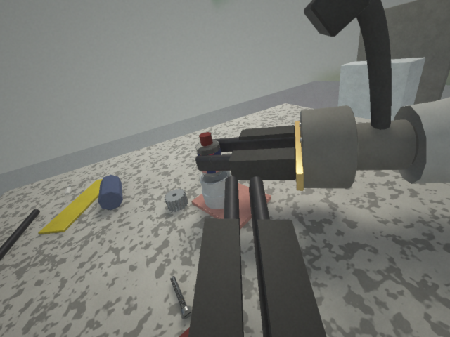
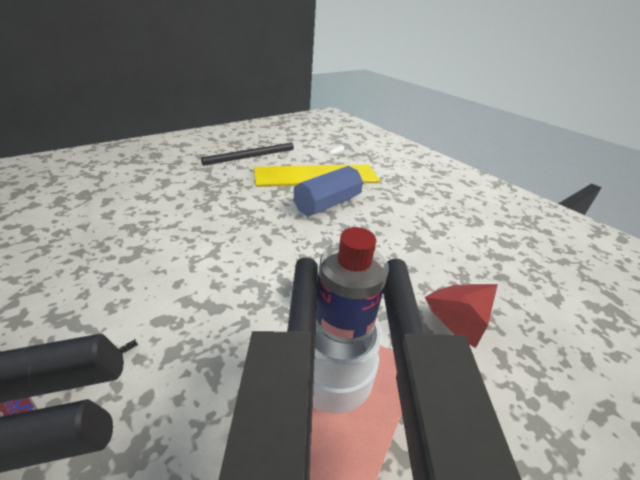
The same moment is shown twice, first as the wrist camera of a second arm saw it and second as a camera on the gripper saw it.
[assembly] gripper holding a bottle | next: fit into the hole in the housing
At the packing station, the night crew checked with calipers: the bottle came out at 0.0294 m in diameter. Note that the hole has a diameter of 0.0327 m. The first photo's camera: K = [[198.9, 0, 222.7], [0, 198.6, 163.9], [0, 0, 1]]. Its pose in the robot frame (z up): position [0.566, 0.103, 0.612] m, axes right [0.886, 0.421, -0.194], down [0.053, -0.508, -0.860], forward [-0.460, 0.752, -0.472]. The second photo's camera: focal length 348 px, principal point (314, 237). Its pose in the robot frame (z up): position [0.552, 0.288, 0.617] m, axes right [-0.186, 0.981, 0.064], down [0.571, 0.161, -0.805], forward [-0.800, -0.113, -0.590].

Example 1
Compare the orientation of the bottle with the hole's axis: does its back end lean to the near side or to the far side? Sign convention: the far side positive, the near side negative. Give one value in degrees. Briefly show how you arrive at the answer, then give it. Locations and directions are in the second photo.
Lower end at (344, 320)
50 mm back along its center line: (357, 242)
If it were straight, that would be at (358, 239)
The difference has a component of 2.6 px to the near side
At about 1.44 px/mm, that's 2.6 / 1.44 = 1.8 mm
Its back end leans asin(1.8 / 50) = 2° that way, so its lower end points to the far side
=> -2
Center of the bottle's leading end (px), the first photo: (213, 171)
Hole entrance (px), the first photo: (214, 174)
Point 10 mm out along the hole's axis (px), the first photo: (213, 168)
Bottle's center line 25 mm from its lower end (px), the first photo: (209, 154)
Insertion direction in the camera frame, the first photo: [0.19, 0.86, 0.47]
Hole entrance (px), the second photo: (340, 328)
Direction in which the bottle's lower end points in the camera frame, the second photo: [-0.05, 0.78, 0.62]
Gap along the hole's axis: 4.3 mm
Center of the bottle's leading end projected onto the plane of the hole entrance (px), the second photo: (343, 326)
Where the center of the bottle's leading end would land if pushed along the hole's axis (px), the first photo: (213, 174)
